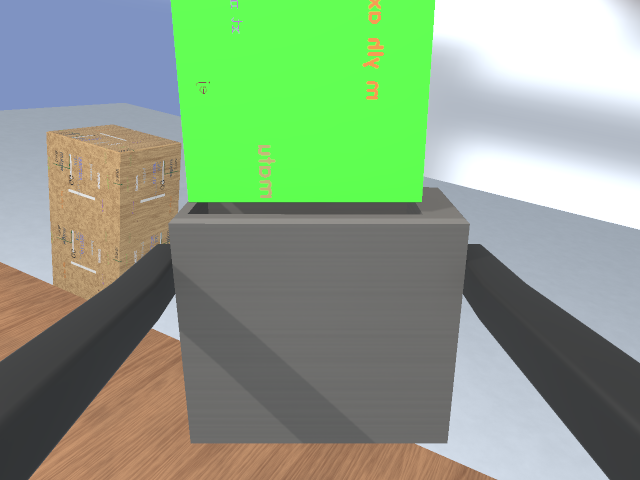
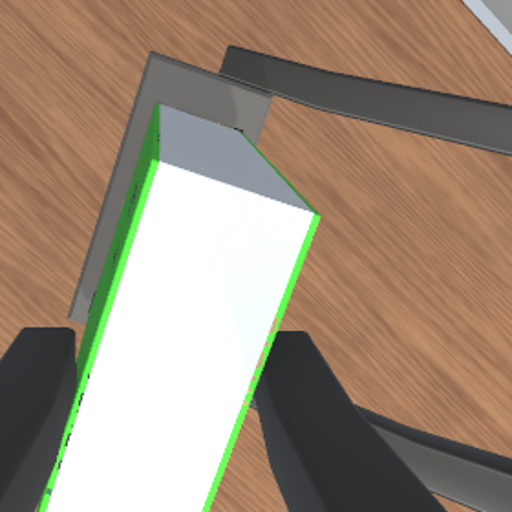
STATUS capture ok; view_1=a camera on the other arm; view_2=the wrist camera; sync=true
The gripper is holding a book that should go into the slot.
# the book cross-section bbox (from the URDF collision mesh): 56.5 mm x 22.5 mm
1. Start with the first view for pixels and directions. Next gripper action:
It's lined up and straight, so guide it straight in.
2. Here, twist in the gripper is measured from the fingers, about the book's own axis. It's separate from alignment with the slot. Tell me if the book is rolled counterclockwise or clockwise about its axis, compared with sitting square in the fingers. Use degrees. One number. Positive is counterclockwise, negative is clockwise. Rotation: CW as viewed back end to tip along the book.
-17
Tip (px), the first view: (306, 191)
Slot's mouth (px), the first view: (306, 201)
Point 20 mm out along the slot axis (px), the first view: (305, 124)
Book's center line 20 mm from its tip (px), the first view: (305, 113)
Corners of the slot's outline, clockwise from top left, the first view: (206, 190), (407, 190), (422, 214), (187, 214)
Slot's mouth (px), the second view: (163, 224)
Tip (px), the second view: (163, 226)
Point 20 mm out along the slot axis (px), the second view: (164, 239)
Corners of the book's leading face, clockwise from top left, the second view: (156, 102), (242, 132), (170, 340), (88, 314)
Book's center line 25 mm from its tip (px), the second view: (163, 245)
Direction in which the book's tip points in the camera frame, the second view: [-0.02, -0.30, 0.95]
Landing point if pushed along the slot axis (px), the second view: (163, 224)
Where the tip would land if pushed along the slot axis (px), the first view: (306, 201)
